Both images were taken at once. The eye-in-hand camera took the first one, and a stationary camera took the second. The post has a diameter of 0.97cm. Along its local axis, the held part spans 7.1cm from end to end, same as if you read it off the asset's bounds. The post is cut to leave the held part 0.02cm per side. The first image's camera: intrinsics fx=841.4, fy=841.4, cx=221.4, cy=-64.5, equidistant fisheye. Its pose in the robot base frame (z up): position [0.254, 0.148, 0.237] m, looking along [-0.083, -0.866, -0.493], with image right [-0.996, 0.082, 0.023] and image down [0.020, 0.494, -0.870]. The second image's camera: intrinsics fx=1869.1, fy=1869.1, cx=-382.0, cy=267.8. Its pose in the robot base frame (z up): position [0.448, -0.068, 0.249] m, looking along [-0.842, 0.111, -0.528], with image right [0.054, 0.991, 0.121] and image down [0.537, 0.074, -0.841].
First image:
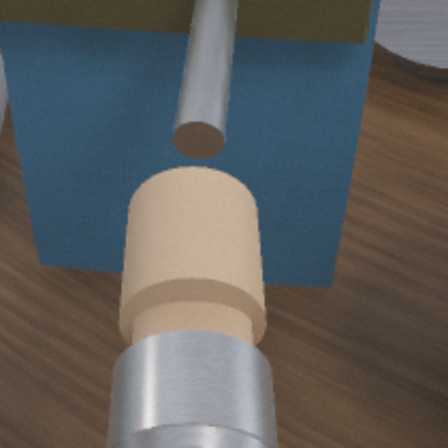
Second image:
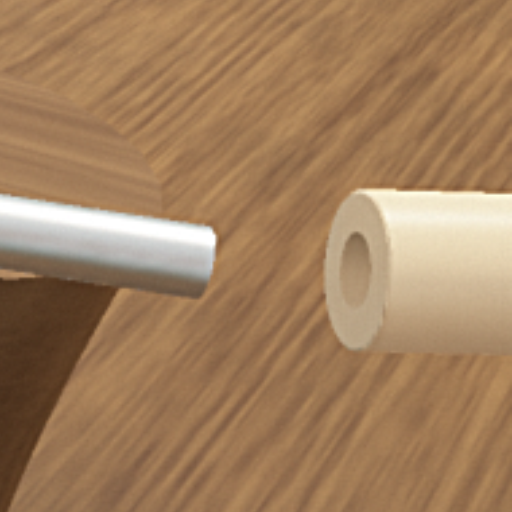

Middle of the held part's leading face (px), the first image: x=192, y=213
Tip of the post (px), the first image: x=198, y=140
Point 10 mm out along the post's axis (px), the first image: x=193, y=179
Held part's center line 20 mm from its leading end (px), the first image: x=192, y=304
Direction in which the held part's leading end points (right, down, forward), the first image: [-0.02, -0.41, 0.91]
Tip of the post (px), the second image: x=202, y=262
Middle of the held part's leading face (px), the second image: x=355, y=270
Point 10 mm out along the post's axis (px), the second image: x=278, y=274
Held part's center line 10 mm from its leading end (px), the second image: x=431, y=272
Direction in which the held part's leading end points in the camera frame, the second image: [-1.00, -0.03, -0.01]
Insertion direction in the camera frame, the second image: [-0.99, -0.15, 0.02]
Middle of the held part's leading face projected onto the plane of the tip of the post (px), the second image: x=205, y=247
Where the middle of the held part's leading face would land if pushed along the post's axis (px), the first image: x=203, y=133
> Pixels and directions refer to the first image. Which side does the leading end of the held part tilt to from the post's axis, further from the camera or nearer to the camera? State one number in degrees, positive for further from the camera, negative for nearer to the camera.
+5.6
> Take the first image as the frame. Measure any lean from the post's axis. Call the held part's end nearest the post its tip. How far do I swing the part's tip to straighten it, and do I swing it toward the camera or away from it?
5.6°, toward the camera
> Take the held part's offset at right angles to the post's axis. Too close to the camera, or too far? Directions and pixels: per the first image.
Too close.
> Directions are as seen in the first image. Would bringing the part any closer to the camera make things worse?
Yes
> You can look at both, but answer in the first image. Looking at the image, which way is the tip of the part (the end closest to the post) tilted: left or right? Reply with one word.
left
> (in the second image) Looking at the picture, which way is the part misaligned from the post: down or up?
Up
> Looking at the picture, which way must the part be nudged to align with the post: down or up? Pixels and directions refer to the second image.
Down
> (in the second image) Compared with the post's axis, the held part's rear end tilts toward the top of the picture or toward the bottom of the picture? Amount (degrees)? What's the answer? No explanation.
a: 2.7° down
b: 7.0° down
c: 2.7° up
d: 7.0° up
d
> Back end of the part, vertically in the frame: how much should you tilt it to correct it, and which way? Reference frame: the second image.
7.0°, down
